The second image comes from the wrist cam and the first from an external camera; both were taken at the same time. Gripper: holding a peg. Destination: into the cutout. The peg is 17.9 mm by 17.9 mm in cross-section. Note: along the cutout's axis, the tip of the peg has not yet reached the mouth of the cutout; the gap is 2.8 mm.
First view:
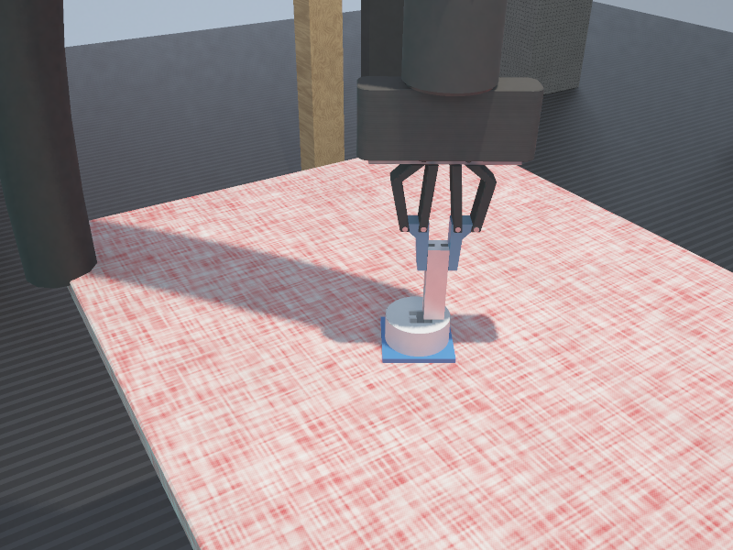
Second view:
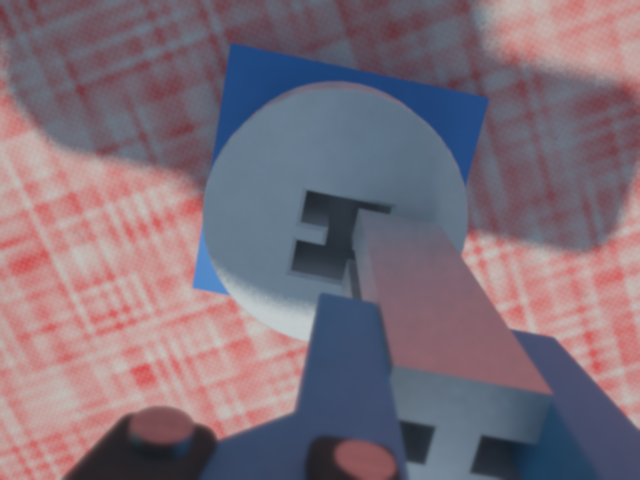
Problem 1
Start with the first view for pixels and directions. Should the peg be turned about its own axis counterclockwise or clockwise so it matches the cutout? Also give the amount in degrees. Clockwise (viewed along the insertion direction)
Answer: 0°
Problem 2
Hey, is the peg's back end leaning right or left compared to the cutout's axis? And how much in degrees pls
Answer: 0°
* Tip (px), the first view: (432, 313)
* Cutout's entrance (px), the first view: (420, 316)
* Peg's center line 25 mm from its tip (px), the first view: (434, 290)
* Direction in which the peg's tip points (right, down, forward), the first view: [-0.01, 0.85, 0.52]
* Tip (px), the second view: (390, 255)
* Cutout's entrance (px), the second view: (340, 240)
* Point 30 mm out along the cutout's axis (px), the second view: (343, 290)
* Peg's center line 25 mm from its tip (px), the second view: (404, 299)
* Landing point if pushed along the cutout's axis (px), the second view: (389, 251)
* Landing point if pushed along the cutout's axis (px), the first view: (432, 316)
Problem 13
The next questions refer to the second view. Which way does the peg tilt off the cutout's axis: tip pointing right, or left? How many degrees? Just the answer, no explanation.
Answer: 1° left
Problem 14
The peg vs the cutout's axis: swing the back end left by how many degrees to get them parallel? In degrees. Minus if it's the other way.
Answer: 1
